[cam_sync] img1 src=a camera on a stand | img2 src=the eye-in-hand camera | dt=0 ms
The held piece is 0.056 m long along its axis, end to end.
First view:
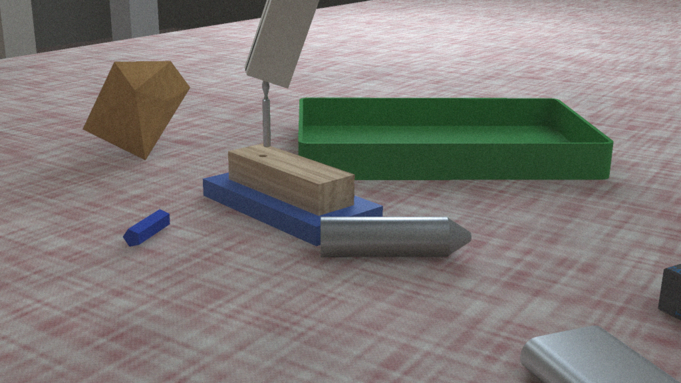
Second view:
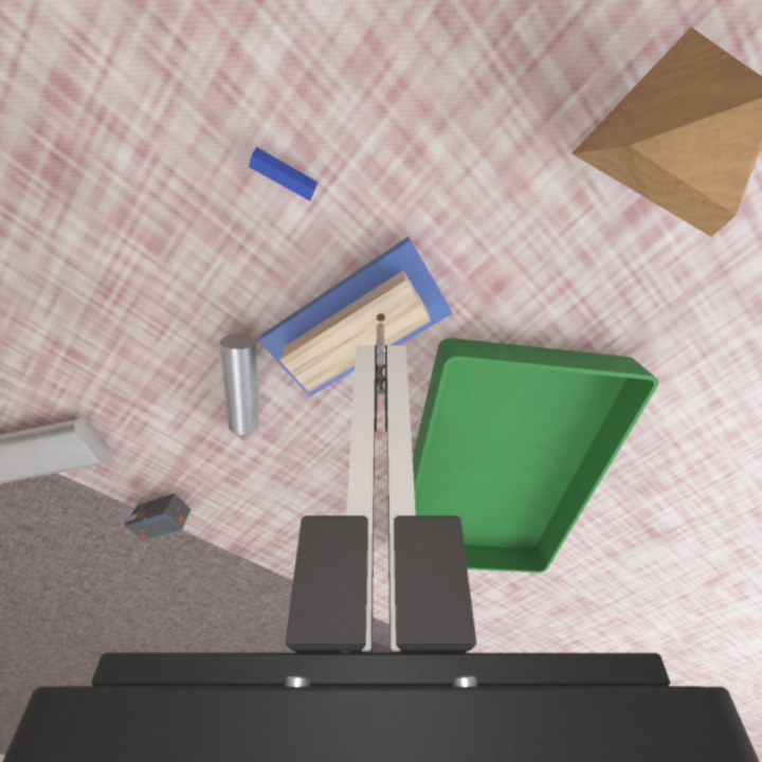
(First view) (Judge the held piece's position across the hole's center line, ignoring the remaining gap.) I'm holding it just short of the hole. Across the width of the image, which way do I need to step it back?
To the left.
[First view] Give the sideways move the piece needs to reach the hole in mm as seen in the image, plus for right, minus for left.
-2.2 mm
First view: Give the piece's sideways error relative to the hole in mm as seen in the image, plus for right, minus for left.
+2.2 mm
